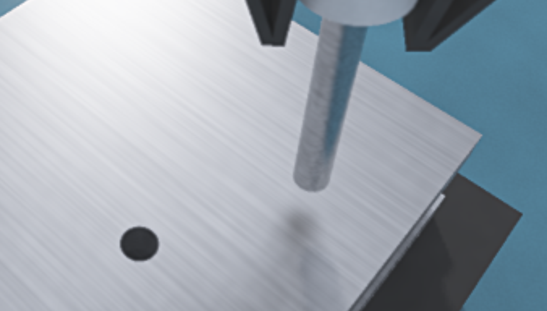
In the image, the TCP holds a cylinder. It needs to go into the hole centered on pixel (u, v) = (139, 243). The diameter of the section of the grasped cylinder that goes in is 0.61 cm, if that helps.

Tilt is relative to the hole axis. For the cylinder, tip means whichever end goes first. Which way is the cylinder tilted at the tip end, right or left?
Right
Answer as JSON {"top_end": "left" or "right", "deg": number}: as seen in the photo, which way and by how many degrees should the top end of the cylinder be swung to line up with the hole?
{"top_end": "right", "deg": 4}
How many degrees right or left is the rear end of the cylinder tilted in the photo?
4° left.
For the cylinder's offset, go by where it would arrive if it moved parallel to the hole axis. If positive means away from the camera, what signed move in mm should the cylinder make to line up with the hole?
-15.7 mm
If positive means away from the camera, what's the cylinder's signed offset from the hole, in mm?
+15.7 mm
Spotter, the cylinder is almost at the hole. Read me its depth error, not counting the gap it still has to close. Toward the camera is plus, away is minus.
-15.7 mm
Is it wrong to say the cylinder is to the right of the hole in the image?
No
